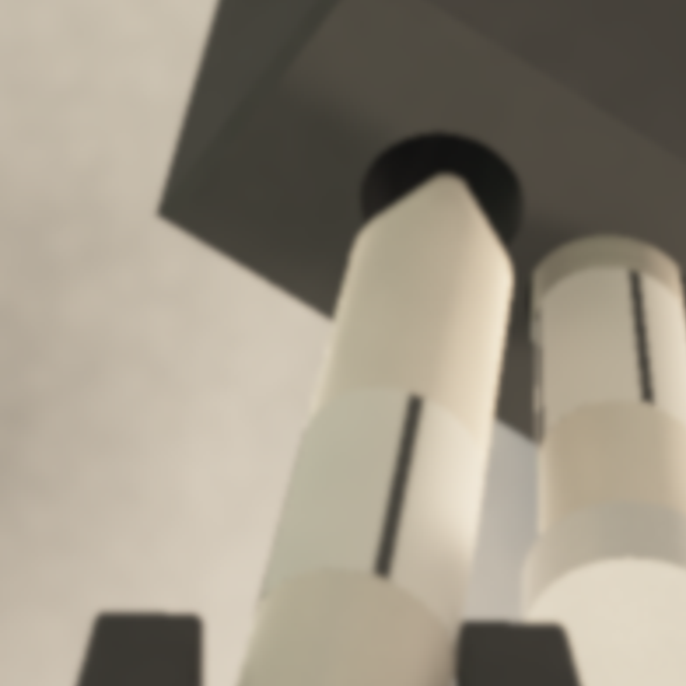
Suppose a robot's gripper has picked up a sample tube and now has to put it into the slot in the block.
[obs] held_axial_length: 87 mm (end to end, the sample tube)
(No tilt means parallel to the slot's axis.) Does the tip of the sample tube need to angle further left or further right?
Further left

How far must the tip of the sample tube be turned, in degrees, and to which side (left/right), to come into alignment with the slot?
5 degrees, left

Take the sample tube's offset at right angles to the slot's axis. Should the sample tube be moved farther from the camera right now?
Yes
